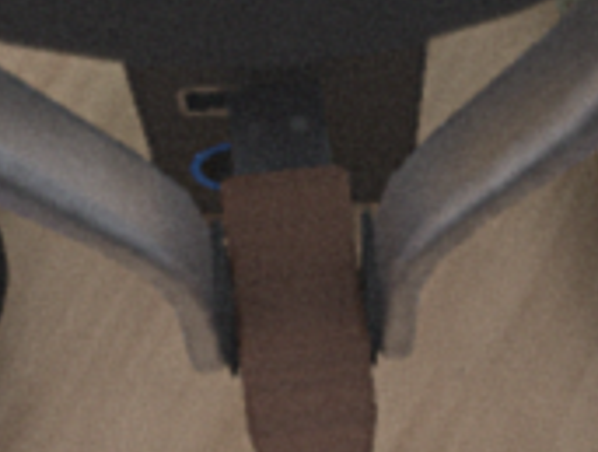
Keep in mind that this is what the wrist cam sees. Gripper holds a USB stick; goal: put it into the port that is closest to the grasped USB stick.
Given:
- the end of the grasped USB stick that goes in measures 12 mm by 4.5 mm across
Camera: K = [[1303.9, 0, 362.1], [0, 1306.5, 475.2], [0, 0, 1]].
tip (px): (273, 92)
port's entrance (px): (234, 99)
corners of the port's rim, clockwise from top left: (182, 92), (283, 85), (285, 106), (187, 112)
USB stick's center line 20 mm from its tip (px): (291, 243)
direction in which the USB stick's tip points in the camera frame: [-0.12, -0.97, 0.19]
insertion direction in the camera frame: [-0.08, -0.97, 0.22]

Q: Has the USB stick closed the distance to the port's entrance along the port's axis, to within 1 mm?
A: yes
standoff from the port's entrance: 0.6 mm
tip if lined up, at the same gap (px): (234, 103)
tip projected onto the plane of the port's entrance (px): (273, 88)

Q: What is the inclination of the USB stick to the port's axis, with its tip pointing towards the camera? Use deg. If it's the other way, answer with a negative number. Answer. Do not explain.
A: +2

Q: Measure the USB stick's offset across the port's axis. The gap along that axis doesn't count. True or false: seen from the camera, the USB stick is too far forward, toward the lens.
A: True

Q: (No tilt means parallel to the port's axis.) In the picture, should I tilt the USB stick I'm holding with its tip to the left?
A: No

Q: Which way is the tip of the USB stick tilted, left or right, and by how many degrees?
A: Left, 3 degrees

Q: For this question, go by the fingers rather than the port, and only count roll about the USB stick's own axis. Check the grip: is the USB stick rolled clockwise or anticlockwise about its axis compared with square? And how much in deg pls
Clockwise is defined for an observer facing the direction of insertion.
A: 0°

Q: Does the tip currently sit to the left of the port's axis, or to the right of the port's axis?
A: right

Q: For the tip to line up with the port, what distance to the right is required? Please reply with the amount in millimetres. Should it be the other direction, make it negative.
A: -4.9
